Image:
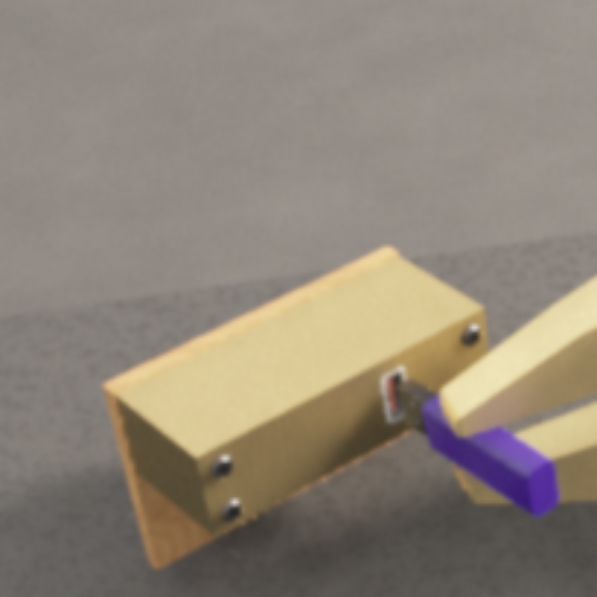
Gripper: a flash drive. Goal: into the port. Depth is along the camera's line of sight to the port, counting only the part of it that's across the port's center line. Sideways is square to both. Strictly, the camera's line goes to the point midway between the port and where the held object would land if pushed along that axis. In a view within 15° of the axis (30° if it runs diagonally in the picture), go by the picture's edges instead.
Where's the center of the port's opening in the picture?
[396, 395]
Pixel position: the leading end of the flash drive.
[408, 399]
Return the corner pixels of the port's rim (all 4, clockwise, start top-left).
[384, 378], [401, 369], [407, 411], [390, 420]
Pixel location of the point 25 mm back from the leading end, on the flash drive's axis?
[471, 441]
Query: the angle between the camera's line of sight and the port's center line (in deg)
46
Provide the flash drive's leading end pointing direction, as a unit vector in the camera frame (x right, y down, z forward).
[-0.66, -0.46, 0.59]
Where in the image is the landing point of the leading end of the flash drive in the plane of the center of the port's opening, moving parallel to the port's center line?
[400, 394]
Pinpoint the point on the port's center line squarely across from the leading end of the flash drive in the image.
[403, 400]
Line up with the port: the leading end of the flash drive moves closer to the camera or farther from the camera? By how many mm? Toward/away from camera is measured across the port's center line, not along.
1.1 mm closer
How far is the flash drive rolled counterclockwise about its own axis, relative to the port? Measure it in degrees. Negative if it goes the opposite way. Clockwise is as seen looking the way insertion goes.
+4
